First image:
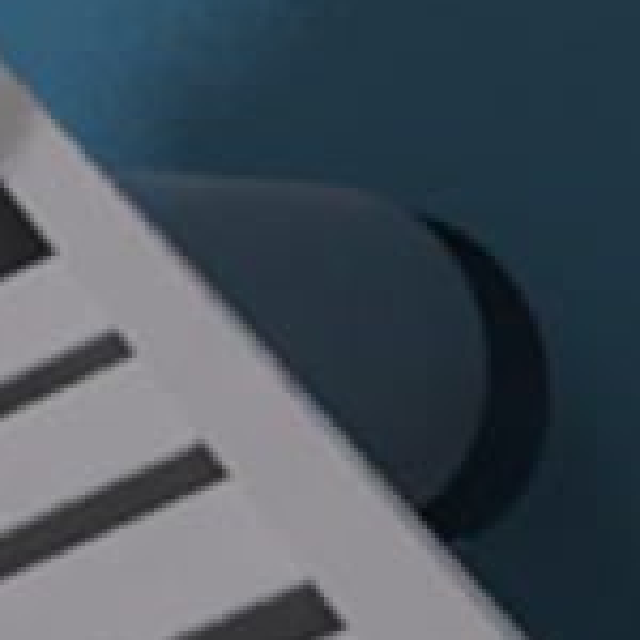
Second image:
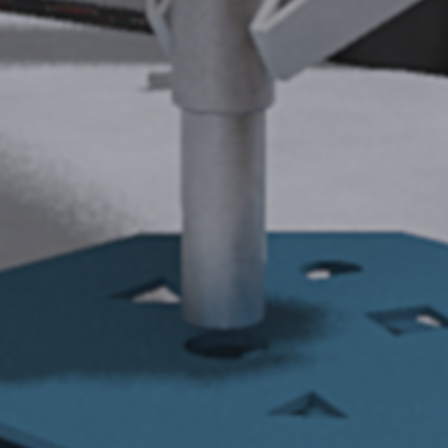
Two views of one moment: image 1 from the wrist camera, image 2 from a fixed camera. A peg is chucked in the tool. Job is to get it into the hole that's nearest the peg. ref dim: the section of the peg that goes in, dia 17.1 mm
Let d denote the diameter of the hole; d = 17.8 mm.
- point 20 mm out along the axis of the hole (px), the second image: (226, 252)
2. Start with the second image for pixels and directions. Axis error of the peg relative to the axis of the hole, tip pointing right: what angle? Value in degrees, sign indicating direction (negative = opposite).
0
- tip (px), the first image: (334, 352)
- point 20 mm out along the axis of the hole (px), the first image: (275, 397)
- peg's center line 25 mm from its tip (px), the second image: (223, 196)
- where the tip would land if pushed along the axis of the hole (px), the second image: (223, 348)
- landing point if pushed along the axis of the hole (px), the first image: (375, 346)
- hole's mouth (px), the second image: (226, 345)
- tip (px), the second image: (223, 314)
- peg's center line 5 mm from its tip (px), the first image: (303, 356)
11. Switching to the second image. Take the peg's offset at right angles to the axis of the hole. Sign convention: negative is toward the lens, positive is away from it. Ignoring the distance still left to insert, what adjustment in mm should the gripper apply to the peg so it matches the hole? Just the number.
1.8
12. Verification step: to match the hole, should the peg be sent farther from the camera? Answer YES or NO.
YES
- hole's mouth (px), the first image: (397, 376)
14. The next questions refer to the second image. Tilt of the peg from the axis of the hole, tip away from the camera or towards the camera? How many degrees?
0 degrees
